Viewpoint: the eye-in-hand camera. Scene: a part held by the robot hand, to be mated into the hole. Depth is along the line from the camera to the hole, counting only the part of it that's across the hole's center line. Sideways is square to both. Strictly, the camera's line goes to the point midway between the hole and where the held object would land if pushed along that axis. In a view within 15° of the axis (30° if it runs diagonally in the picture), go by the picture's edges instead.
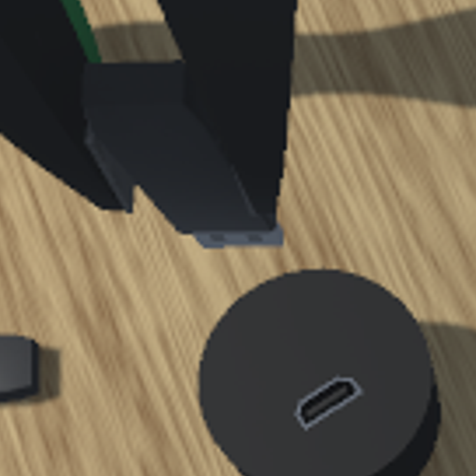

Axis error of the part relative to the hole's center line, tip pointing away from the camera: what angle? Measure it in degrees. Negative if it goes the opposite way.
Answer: 3
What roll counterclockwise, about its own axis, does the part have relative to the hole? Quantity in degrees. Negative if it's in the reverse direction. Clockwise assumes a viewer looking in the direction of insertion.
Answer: -35
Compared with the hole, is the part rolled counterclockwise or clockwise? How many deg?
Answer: clockwise, 35 deg
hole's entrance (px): (326, 400)
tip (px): (243, 235)
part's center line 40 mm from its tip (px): (159, 119)
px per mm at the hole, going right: 4.2
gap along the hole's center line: 83 mm
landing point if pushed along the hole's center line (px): (326, 400)
